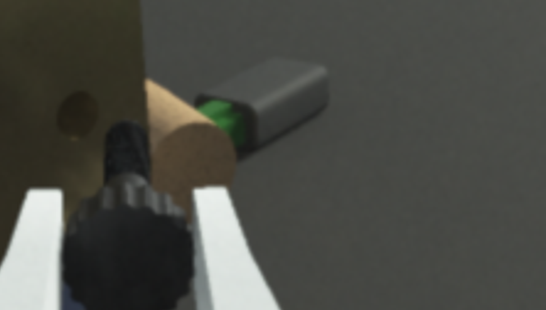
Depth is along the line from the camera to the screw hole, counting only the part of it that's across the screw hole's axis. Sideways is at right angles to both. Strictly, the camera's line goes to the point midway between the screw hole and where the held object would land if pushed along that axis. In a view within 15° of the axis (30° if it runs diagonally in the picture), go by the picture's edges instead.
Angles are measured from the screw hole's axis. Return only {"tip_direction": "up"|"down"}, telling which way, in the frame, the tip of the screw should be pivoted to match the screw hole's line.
{"tip_direction": "down"}
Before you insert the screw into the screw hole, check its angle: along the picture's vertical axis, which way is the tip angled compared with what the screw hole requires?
Up
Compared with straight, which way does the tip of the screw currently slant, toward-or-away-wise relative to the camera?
Away from the camera
